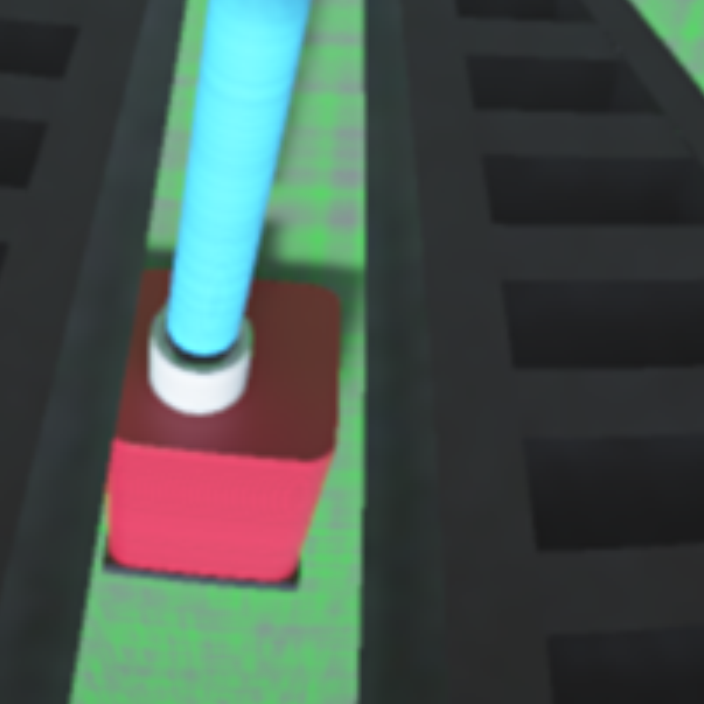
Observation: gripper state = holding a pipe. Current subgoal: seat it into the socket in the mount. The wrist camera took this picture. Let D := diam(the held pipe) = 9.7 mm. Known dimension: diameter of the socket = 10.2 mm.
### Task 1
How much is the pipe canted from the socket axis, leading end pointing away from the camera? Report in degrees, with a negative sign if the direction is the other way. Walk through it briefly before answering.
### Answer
Leading end at (203, 322)
50 mm back along its center line: (244, 87)
If it were straight, that would be at (227, 72)
The difference has a component of 13.0 px nearer to the camera
At about 6.78 px/mm, that's 13.0 / 6.78 = 1.9 mm
Its back end leans asin(1.9 / 50) = 2° that way, so its leading end points further from the camera
Final answer: +2
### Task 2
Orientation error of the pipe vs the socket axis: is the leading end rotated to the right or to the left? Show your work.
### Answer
Leading end at (203, 322)
50 mm back along its center line: (244, 87)
If it were straight, that would be at (227, 72)
The difference has a component of 19.1 px to the right
At about 9.53 px/mm, that's 19.1 / 9.53 = 2.0 mm
Its back end leans asin(2.0 / 50) = 2° that way, so its leading end points to the left
Final answer: left
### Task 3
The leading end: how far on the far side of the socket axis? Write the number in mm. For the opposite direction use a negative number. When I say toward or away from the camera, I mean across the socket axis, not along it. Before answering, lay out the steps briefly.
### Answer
Leading end at (203, 322), socket at (202, 334)
Gap along the axis ≈ 8.3 mm
Pushed straight in, it lands at (200, 352)
Its miss has a component of 18.2 px nearer to the camera
Scale that way ≈ 5.82 px/mm
Offset = 18.2 / 5.82 = 3.1 mm
Final answer: -3.1
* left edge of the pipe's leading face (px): (168, 318)
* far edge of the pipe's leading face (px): (206, 293)
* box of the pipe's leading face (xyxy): [168, 293, 239, 353]
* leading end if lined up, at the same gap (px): (204, 304)
